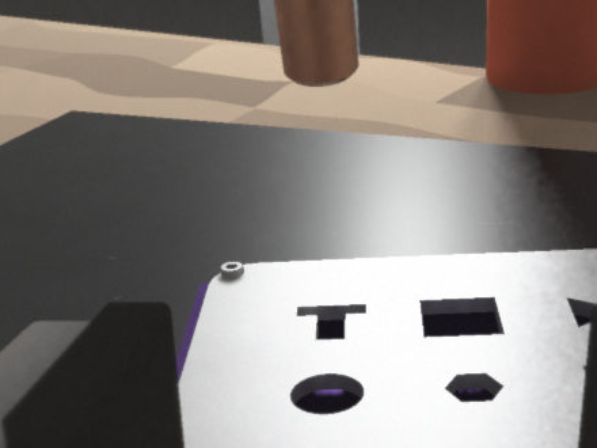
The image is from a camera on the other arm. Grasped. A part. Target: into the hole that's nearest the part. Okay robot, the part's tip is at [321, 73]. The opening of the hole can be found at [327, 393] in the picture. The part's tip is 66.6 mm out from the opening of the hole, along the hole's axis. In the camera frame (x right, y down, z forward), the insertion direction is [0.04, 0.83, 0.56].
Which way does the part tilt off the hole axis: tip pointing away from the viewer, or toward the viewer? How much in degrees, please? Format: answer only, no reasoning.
away, 9°
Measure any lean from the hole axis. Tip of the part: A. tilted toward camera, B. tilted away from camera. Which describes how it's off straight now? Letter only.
B
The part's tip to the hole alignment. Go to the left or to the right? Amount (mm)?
left, 3.6 mm
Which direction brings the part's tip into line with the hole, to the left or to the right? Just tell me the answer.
left
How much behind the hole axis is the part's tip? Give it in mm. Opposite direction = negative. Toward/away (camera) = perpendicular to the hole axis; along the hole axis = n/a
-2.8
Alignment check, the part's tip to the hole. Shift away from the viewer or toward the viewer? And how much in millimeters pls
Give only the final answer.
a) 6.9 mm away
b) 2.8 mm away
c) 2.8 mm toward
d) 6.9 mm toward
b
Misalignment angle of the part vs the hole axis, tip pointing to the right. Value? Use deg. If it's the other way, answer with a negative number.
2
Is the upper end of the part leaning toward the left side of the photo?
Yes
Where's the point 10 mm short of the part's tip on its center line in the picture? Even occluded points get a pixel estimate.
[315, 12]
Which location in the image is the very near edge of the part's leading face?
[323, 86]
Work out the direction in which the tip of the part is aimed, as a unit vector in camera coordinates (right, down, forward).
[0.06, 0.73, 0.68]
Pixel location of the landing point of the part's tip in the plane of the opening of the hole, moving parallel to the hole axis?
[344, 399]
